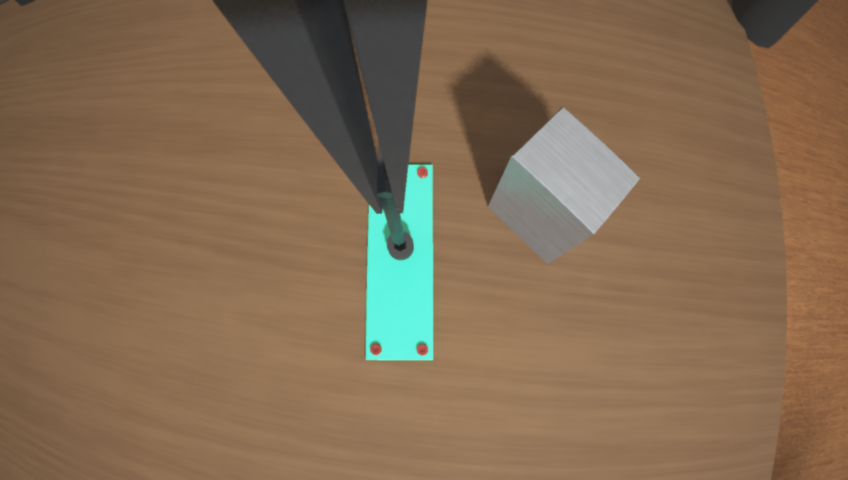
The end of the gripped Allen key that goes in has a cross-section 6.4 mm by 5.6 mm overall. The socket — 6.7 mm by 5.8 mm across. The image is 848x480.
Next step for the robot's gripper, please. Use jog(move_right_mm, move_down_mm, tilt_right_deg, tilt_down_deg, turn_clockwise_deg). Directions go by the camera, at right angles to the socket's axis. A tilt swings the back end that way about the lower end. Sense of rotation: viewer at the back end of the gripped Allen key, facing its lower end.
jog(0.0, 0.0, 0, 0, 0)
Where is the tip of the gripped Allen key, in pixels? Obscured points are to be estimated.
(398, 239)
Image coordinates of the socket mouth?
(400, 244)
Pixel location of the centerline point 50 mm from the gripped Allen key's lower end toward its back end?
(391, 210)
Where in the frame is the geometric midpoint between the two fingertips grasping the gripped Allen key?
(390, 200)
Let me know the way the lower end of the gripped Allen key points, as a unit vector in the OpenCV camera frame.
[0.00, 0.22, 0.97]
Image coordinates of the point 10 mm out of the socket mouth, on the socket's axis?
(398, 239)
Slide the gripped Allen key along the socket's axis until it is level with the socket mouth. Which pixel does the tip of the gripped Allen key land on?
(400, 244)
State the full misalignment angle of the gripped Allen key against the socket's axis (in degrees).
0°
